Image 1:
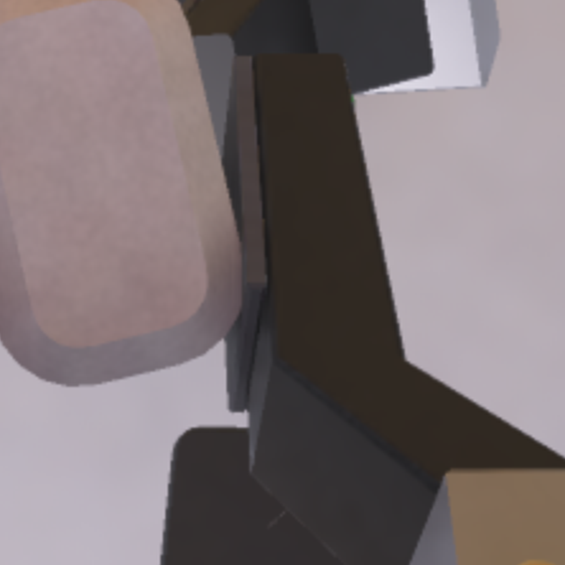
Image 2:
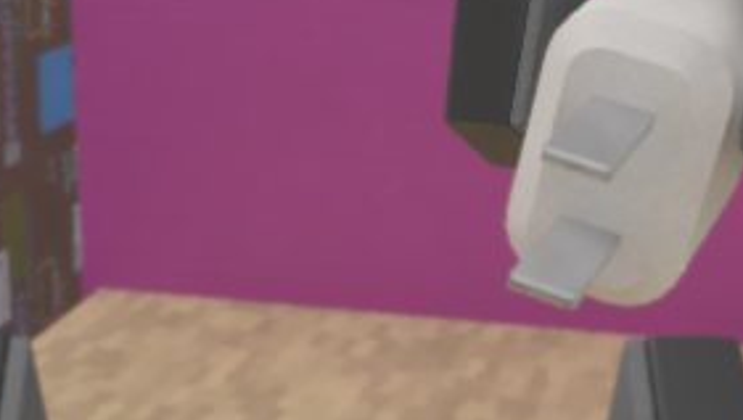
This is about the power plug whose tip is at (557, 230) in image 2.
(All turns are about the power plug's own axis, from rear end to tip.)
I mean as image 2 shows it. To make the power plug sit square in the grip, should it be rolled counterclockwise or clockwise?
Counterclockwise

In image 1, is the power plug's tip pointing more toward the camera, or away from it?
Away
